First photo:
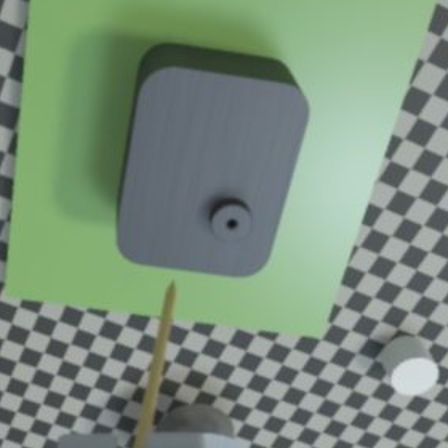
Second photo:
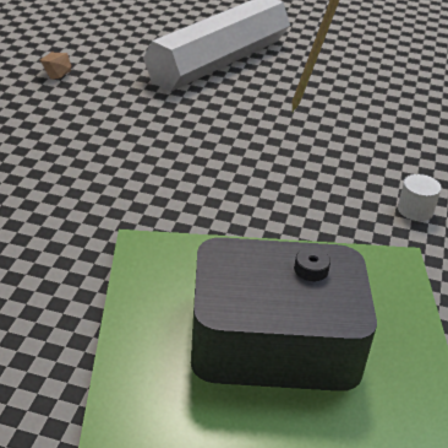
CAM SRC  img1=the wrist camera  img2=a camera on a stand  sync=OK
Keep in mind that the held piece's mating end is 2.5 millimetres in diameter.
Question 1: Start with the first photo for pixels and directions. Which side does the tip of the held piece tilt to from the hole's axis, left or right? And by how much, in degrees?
11 degrees right

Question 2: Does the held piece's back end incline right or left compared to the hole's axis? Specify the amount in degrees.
11 degrees left

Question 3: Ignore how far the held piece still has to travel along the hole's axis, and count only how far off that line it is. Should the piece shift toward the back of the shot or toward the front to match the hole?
Toward the back

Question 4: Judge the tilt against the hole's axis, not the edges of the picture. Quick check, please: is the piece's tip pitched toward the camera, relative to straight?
Yes

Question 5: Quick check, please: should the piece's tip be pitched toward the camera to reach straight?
No

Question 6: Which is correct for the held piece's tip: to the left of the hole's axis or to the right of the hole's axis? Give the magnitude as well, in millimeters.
18.1 mm left

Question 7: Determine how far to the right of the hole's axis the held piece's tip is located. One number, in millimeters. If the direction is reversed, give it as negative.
-18.1
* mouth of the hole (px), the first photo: (231, 224)
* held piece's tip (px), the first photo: (173, 281)
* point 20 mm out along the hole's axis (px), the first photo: (238, 253)
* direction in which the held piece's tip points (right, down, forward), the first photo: [0.18, -0.66, 0.73]
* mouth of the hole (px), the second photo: (313, 258)
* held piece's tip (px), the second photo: (292, 112)
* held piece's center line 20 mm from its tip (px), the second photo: (313, 56)
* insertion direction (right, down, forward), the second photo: [-0.05, 0.77, 0.64]
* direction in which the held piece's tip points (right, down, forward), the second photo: [-0.21, 0.65, 0.73]
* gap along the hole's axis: 79.3 mm
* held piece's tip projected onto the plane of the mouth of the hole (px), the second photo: (264, 303)
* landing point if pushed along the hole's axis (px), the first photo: (160, 154)

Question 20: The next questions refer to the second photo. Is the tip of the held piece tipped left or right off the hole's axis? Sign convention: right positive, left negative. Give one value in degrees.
-11
